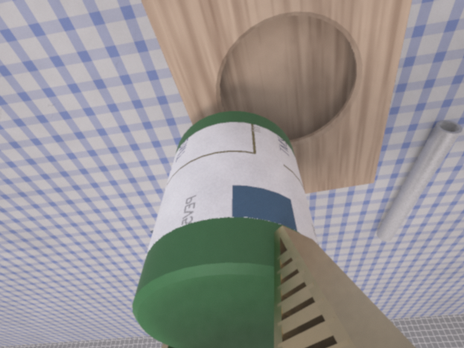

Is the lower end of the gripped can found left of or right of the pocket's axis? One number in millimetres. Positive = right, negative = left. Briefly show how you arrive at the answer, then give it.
Leading end at (235, 162), pocket at (287, 92)
Gap along the axis ≈ 15.2 mm
Pushed straight in, it lands at (234, 145)
Its miss has a component of 59.1 px left
Scale that way ≈ 1.82 px/mm
Offset = 59.1 / 1.82 = 32.5 mm
So: -32.5

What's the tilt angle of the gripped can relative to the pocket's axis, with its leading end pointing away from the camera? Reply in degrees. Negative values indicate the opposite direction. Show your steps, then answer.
Leading end at (235, 162)
50 mm back along its center line: (234, 234)
If it were straight, that would be at (237, 241)
The difference has a component of 7.0 px towards the camera
At about 1.28 px/mm, that's 7.0 / 1.28 = 5.5 mm
Its rear end leans asin(5.5 / 50) = 6° that way, so its leading end points away from the camera
So: 6

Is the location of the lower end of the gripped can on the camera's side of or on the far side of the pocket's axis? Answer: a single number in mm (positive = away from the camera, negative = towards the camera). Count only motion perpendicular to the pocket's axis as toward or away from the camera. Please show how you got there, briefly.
Leading end at (235, 162), pocket at (287, 92)
Gap along the axis ≈ 15.2 mm
Pushed straight in, it lands at (234, 145)
Its miss has a component of 43.5 px away from the camera
Scale that way ≈ 1.52 px/mm
Offset = 43.5 / 1.52 = 28.6 mm
So: 28.6
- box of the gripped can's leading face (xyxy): [180, 113, 289, 201]
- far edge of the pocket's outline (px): (289, 144)
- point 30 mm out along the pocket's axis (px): (297, 128)
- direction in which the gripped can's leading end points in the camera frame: [0.00, -0.66, 0.75]
